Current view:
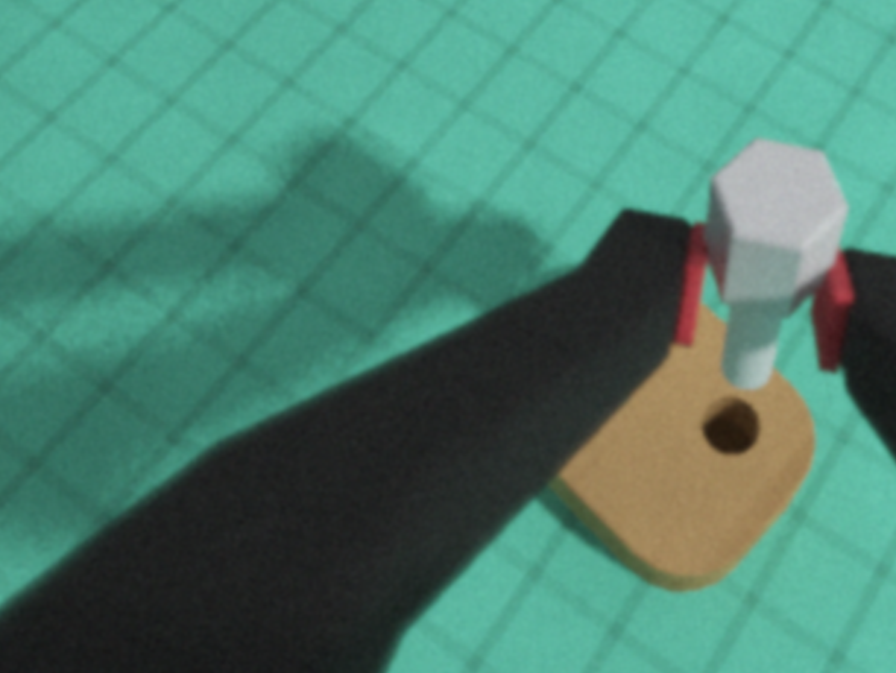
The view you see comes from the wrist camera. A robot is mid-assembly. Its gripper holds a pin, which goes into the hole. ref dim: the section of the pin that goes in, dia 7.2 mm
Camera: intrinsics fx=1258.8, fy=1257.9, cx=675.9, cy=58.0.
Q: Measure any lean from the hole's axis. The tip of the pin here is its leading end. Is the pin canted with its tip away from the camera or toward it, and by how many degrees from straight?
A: Tip toward the camera, 6°
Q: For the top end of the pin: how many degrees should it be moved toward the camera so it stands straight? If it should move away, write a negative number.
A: +6°
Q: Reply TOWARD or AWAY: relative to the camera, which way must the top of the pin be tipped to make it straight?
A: TOWARD
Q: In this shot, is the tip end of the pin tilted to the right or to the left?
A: It's tilted to the right.
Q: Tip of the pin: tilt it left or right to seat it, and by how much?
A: Left by 3°
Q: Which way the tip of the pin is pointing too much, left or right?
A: It points too much to the right.
